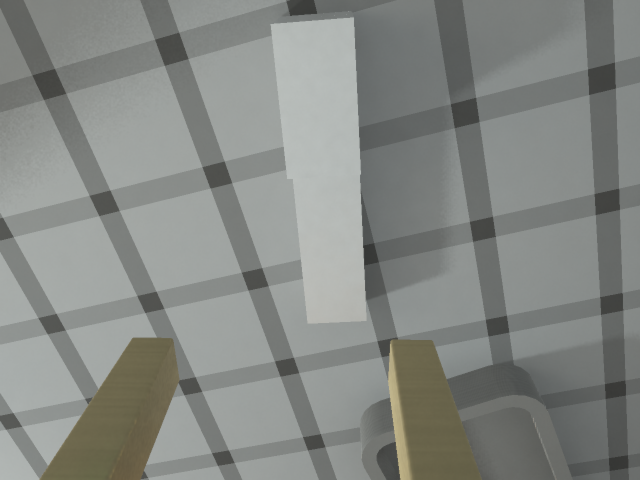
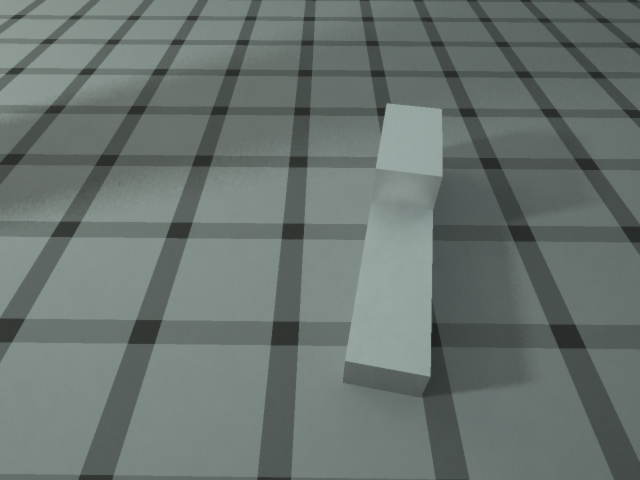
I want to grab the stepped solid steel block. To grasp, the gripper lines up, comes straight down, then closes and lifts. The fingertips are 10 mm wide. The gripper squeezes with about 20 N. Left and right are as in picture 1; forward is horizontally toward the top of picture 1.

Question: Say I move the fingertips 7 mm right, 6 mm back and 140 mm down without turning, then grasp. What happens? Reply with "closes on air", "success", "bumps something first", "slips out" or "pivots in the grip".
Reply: success

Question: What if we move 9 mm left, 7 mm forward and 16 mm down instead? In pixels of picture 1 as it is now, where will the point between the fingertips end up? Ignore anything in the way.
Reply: (242, 282)

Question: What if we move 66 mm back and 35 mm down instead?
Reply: (299, 468)

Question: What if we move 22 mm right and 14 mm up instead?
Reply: (414, 419)

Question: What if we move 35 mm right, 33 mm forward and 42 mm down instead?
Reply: (450, 126)
